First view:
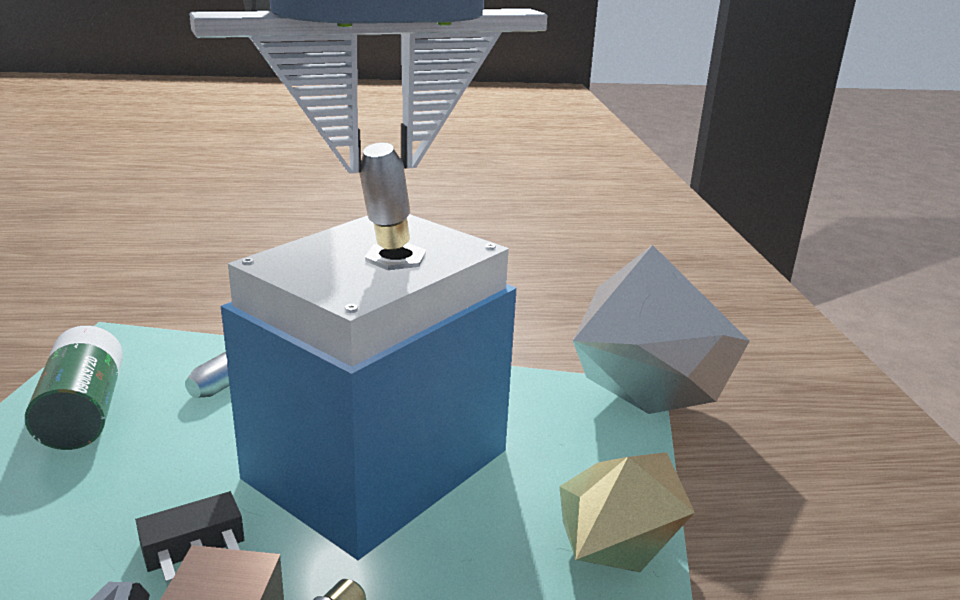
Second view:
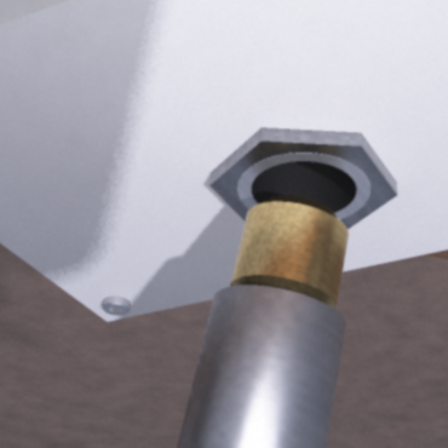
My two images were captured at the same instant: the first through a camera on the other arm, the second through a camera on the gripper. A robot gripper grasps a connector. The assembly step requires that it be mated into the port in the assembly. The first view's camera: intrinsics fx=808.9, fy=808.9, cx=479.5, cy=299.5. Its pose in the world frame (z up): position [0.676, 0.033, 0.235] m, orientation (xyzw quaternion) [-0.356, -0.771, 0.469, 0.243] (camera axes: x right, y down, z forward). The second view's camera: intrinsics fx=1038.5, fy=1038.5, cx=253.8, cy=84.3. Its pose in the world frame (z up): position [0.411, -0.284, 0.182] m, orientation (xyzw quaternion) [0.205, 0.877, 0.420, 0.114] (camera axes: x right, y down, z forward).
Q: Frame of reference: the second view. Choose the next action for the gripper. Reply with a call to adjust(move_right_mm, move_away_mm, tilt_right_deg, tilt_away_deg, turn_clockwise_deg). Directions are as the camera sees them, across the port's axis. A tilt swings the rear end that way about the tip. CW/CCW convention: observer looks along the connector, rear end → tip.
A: adjust(0.5, 0.7, 11, -6, 0)
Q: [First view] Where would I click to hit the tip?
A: (394, 243)
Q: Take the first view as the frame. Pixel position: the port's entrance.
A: (395, 253)
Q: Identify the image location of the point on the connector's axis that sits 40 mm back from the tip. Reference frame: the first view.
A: (378, 152)
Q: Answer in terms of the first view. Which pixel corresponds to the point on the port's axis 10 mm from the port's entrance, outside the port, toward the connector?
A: (395, 229)
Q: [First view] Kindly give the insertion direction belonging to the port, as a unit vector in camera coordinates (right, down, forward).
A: [-0.04, 0.90, 0.44]
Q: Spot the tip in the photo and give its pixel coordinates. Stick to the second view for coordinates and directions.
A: (300, 212)
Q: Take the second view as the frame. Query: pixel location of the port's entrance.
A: (303, 190)
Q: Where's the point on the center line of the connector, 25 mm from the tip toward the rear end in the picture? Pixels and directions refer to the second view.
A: (261, 400)
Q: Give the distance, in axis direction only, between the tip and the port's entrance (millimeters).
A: 3.8 mm
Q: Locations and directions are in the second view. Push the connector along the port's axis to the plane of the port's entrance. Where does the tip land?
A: (300, 187)
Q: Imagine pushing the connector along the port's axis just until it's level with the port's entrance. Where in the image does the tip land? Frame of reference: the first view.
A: (394, 252)
